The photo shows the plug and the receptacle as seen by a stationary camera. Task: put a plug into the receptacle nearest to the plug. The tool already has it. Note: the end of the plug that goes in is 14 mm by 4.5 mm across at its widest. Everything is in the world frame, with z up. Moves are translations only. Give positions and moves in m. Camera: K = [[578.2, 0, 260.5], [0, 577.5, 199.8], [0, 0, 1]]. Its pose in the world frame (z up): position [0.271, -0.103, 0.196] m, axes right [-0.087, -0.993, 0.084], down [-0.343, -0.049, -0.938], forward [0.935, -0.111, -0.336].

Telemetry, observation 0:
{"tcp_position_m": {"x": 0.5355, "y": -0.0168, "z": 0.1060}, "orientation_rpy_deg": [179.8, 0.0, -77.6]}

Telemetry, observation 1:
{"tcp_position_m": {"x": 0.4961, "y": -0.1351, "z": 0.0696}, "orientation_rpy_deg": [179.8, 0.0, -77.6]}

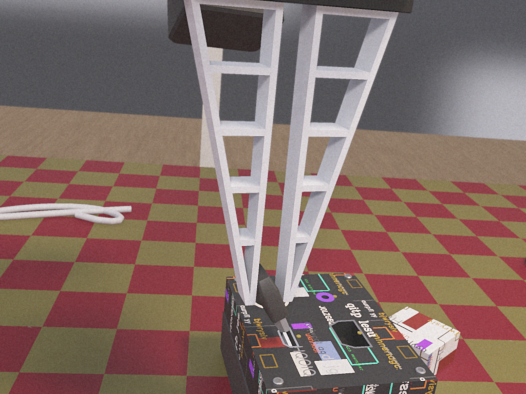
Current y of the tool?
-0.1351 m
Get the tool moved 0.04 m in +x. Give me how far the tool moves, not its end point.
{"x": 0.0400, "y": 0.0000, "z": 0.0000}
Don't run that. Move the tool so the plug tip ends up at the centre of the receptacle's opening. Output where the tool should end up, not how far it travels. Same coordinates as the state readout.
{"x": 0.4965, "y": -0.1388, "z": 0.0627}
